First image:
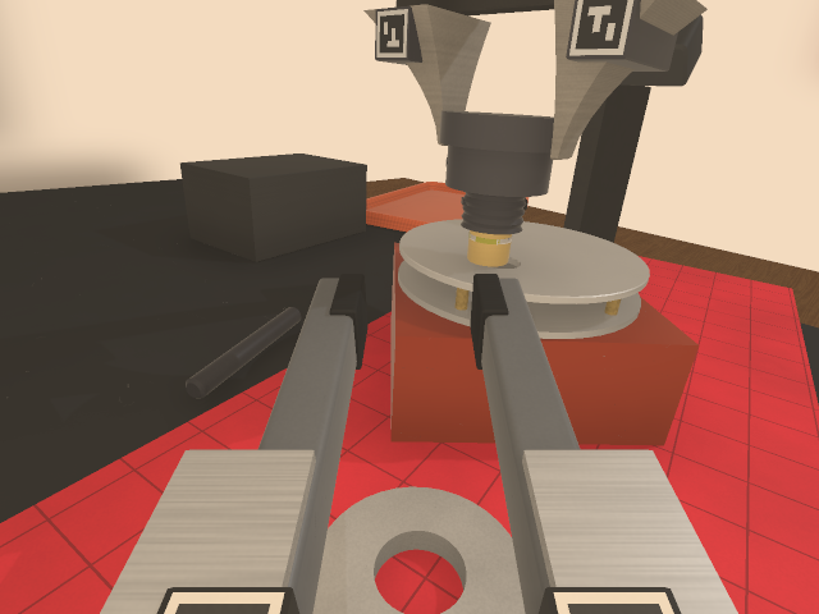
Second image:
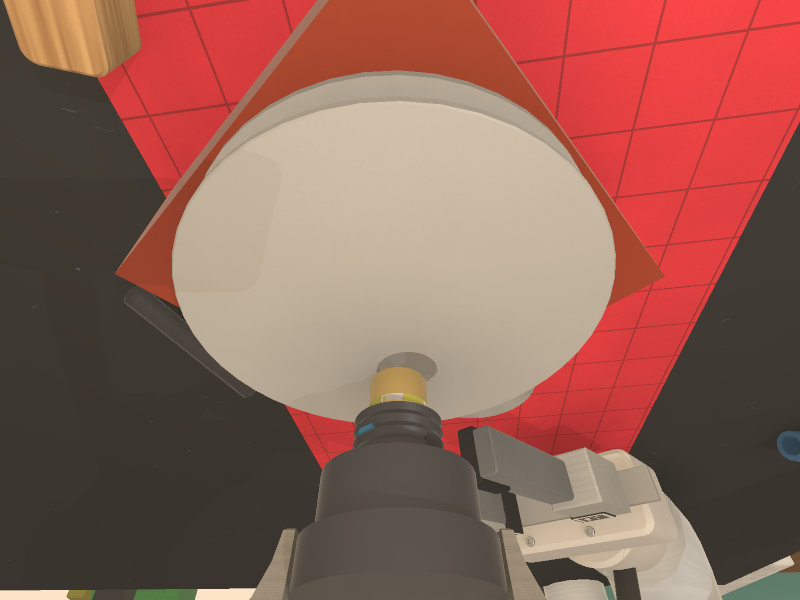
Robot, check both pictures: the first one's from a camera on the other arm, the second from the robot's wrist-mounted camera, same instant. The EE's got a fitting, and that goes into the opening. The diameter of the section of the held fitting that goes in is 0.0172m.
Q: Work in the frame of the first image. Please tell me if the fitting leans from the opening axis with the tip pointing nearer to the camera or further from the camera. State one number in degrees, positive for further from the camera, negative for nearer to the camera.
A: -1
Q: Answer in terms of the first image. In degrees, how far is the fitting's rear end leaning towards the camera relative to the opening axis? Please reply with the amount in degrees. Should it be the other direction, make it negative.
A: -1
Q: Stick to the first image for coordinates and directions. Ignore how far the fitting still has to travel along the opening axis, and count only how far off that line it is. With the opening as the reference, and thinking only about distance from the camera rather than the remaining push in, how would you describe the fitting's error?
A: Closer to the camera than the target
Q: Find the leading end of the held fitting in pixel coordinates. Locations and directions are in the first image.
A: (487, 260)
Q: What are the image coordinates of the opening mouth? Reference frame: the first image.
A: (498, 261)
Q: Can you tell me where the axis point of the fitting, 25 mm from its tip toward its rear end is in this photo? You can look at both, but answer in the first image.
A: (494, 199)
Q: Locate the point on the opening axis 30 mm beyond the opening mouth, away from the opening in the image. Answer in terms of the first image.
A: (509, 189)
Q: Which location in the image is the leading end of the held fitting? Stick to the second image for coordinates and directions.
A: (398, 383)
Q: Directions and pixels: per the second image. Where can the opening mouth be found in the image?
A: (406, 370)
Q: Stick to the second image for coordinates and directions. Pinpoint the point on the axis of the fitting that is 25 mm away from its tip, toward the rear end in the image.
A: (398, 461)
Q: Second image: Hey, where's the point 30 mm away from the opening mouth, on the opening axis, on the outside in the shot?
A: (410, 468)
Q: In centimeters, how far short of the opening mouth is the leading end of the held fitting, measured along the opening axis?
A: 0.09 cm
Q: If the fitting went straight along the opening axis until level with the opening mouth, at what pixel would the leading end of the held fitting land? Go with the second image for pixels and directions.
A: (398, 380)
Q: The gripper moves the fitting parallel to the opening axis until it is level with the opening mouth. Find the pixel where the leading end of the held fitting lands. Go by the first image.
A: (487, 262)
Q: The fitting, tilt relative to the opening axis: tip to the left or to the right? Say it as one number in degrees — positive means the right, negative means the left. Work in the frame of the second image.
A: +1
